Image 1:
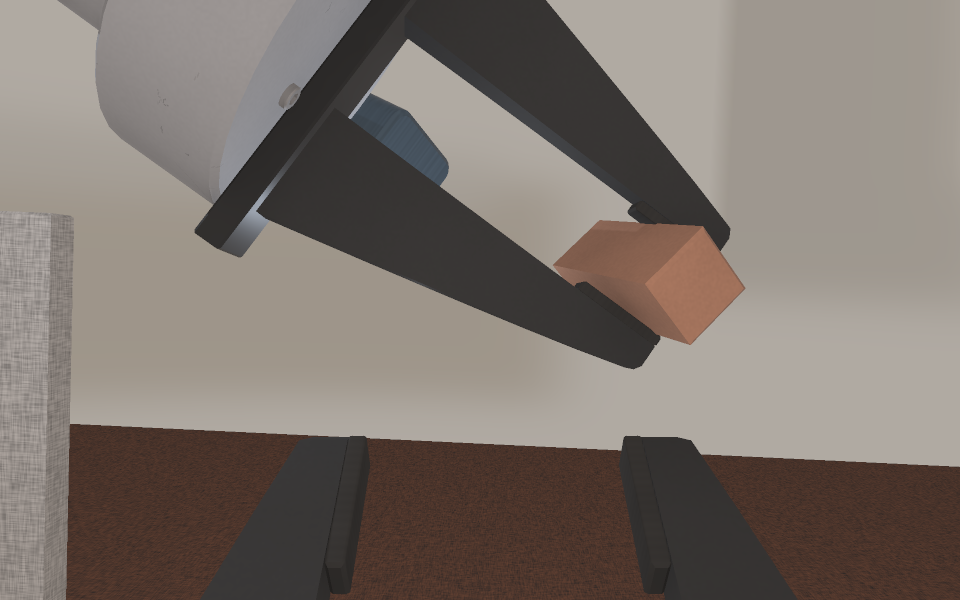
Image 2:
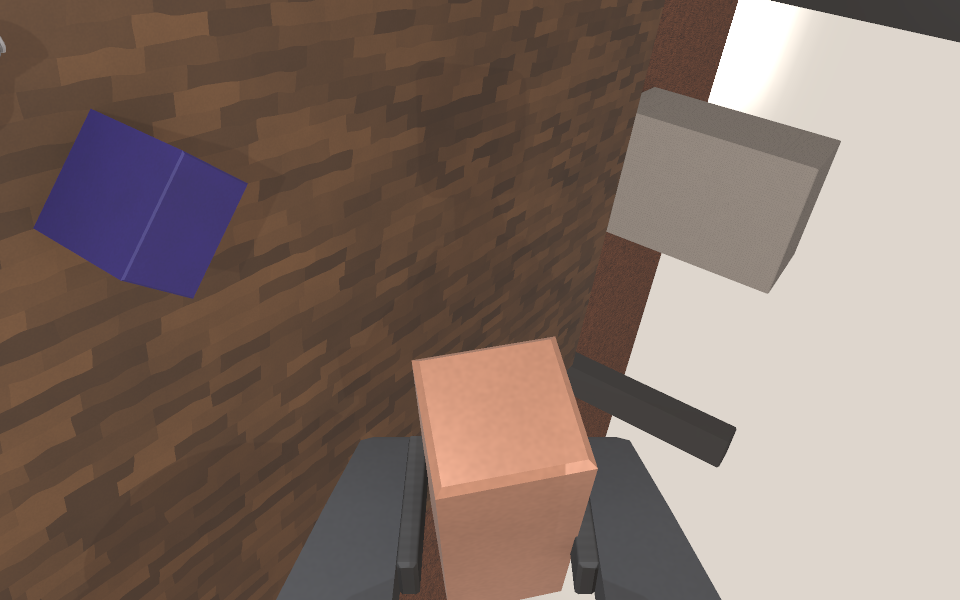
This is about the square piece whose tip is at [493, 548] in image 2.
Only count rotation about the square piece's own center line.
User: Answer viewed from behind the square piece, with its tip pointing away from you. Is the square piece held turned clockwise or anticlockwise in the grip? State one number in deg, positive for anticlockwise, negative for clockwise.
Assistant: 11.4

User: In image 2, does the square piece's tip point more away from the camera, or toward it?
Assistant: Away

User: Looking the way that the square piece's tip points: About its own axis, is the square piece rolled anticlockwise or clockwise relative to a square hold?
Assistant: Anticlockwise

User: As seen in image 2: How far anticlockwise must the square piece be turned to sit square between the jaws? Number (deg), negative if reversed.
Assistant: -11.4

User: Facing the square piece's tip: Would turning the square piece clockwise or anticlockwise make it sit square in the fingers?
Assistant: Anticlockwise

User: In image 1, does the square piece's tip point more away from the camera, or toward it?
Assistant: Toward
